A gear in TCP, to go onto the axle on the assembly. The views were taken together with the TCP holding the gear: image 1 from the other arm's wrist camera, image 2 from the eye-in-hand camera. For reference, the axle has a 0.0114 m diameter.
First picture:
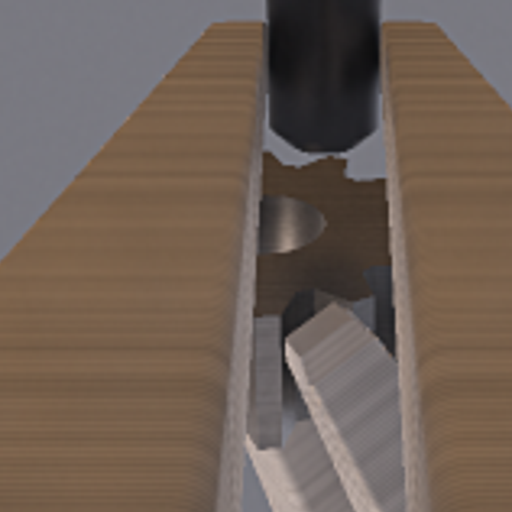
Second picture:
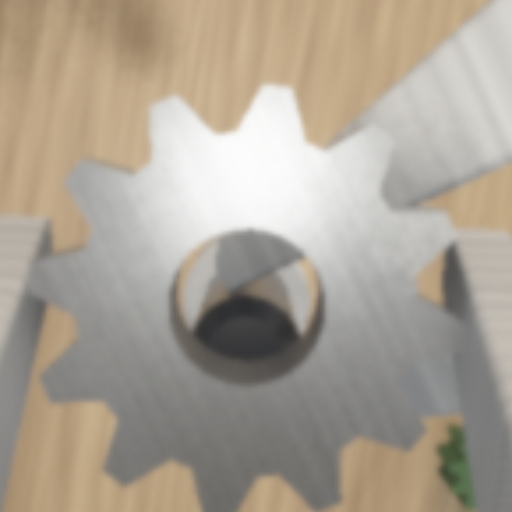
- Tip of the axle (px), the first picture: (324, 138)
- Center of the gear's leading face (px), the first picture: (263, 223)
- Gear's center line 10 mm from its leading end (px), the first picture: (265, 307)
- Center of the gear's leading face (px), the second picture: (247, 290)
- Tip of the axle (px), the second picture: (245, 355)
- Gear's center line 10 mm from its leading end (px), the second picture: (247, 301)
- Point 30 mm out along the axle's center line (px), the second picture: (243, 410)
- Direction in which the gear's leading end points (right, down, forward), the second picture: [-0.02, -0.09, 1.00]
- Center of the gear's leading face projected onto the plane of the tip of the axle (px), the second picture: (247, 283)
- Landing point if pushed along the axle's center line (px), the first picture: (261, 152)
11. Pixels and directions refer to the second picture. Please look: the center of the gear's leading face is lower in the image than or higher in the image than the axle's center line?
Higher
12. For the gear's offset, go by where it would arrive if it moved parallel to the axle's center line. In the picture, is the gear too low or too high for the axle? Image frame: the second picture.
It's too high in the picture.
